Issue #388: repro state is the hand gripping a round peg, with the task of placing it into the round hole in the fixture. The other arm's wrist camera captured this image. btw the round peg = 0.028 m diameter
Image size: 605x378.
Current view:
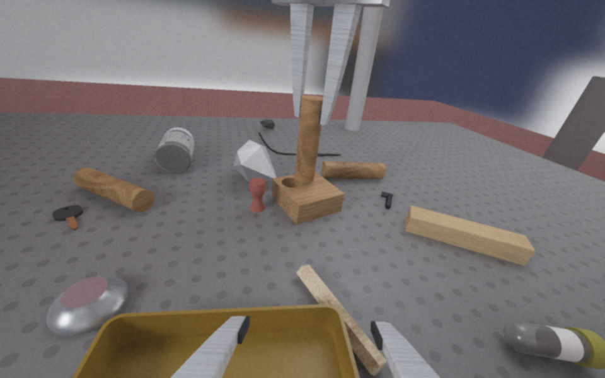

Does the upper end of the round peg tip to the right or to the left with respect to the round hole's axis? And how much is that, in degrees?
0 deg
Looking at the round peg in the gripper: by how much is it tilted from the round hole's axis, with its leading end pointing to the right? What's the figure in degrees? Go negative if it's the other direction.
0
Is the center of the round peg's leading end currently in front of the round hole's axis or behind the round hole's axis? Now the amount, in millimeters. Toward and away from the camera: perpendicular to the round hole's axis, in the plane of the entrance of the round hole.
Hard to tell from this view: somewhere between 4 mm in front and 9 mm behind. I'd look again from closer, or from another side.
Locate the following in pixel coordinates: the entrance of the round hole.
(292, 182)
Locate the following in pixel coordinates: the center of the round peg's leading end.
(304, 177)
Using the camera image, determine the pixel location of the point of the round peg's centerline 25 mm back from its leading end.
(306, 161)
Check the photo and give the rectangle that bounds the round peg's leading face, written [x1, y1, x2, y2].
[294, 173, 314, 182]
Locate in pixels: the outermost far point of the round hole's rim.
(292, 177)
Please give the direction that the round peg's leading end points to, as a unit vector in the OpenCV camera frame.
[-0.10, 0.86, 0.50]
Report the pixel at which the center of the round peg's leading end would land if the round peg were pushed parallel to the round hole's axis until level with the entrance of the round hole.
(303, 181)
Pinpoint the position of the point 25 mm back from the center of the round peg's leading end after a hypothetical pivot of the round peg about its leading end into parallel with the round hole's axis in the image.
(306, 161)
